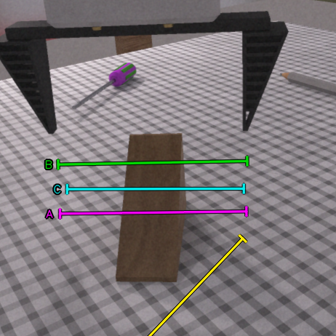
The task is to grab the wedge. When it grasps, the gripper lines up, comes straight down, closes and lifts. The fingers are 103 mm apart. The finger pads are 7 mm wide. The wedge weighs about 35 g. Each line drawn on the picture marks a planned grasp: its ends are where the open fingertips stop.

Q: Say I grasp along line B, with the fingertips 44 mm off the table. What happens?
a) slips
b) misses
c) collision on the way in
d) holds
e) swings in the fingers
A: b
